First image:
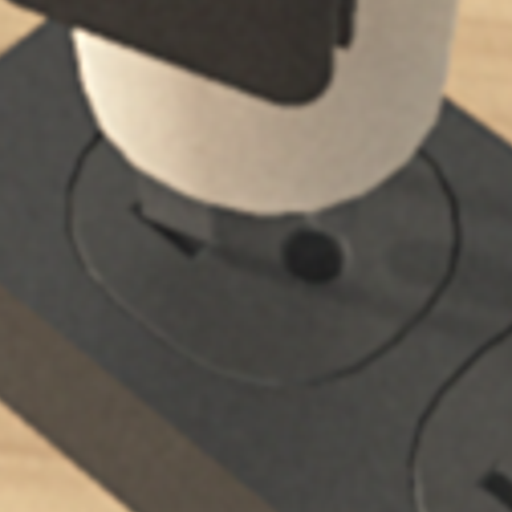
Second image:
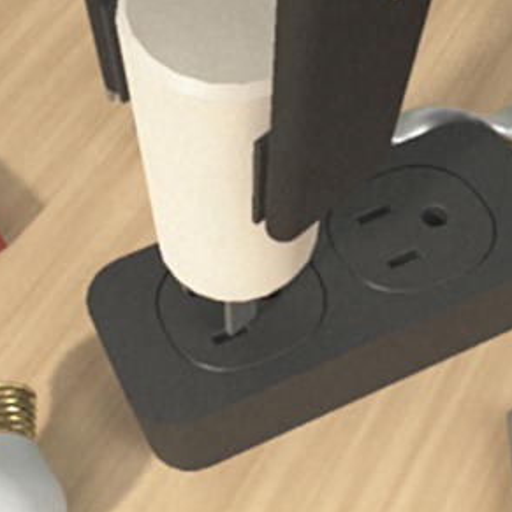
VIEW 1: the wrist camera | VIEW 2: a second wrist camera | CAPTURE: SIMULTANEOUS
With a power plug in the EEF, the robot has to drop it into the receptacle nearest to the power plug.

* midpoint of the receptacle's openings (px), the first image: (264, 215)
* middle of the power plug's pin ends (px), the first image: (267, 185)
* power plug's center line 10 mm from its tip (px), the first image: (266, 121)
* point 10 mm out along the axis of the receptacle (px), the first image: (271, 143)
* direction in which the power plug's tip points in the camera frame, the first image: [0.00, 0.32, 0.95]
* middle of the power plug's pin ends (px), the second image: (238, 286)
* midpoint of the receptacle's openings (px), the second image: (240, 298)
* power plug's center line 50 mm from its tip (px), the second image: (236, 94)
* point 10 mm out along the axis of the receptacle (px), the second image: (236, 268)
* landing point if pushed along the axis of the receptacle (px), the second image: (239, 298)
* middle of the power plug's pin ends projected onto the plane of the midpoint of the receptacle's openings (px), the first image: (264, 213)
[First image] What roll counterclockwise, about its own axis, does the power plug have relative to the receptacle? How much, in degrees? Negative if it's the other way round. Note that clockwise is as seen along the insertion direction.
18
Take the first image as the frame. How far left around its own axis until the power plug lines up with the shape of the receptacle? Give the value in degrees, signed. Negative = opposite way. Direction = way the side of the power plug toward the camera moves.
18
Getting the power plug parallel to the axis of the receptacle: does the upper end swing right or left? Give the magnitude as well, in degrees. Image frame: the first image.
right, 3 degrees
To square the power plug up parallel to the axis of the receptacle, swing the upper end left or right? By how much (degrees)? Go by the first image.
right, 3 degrees
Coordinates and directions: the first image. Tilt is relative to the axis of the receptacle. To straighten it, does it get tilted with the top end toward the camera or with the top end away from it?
Top away
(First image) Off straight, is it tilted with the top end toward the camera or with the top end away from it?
Top toward
